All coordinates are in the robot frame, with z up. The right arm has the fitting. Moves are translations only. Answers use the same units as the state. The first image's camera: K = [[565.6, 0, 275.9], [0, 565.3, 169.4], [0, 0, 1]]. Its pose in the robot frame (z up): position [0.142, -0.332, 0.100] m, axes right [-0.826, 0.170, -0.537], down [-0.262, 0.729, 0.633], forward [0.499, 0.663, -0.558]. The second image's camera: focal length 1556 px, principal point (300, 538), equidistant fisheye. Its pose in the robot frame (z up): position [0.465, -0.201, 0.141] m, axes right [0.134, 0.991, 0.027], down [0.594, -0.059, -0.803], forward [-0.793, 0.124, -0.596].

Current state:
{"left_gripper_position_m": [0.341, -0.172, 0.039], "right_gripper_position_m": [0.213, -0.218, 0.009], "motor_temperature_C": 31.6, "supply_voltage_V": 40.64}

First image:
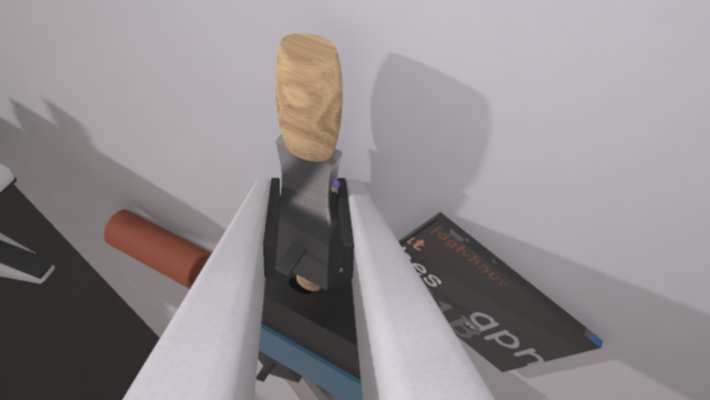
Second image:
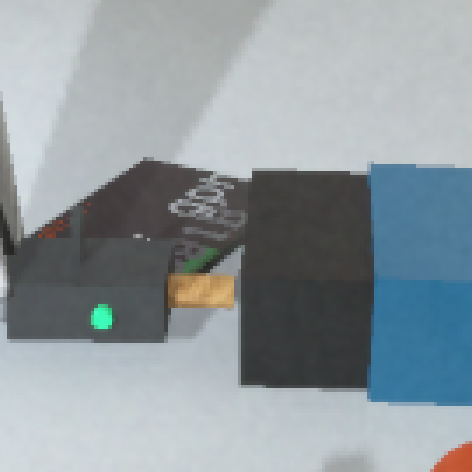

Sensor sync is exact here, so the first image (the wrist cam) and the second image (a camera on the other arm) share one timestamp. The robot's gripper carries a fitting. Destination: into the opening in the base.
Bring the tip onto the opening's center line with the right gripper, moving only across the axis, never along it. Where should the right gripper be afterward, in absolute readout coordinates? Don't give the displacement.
[0.215, -0.218, 0.010]
